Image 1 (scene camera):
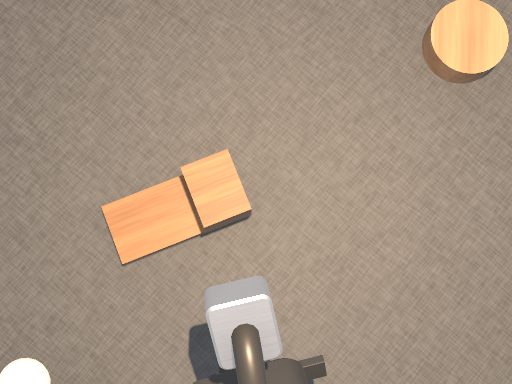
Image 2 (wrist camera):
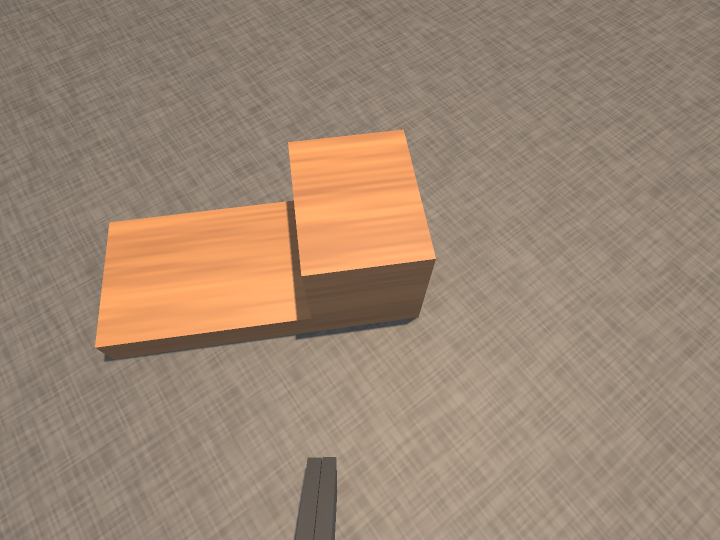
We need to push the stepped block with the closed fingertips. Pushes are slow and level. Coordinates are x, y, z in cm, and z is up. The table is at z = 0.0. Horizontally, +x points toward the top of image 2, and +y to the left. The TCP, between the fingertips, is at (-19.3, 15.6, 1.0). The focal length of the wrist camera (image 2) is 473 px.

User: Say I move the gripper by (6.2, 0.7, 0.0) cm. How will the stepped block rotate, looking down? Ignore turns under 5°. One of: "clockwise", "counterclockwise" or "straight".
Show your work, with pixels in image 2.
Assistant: The push goes from (322, 472) to (308, 273).
In image 2, it goes mostly up.
The center of mass is at (303, 249). Projected to the push's height, it's at (305, 258).
The push's line passes through the center of mass.
Pushing up, through the center of mass, slides it with almost no turn.
Answer: straight
